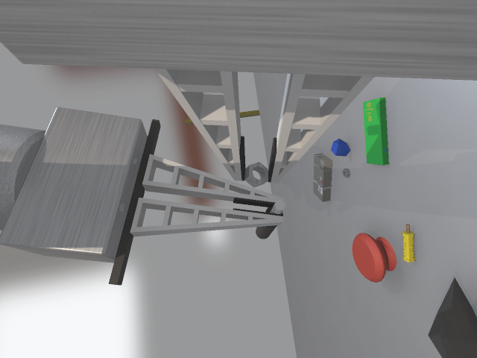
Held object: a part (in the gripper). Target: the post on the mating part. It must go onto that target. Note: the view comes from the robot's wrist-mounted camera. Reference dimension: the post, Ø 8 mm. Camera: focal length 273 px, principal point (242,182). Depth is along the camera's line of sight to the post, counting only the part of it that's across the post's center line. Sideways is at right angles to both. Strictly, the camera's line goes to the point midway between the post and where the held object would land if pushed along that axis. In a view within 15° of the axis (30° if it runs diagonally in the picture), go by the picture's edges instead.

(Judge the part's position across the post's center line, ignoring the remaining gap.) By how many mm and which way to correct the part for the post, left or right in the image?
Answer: 24 mm right
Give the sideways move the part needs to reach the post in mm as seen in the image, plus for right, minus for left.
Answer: +24 mm
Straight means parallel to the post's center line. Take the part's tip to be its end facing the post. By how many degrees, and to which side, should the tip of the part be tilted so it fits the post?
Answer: 18° to the right
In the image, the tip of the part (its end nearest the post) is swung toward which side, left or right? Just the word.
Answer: left
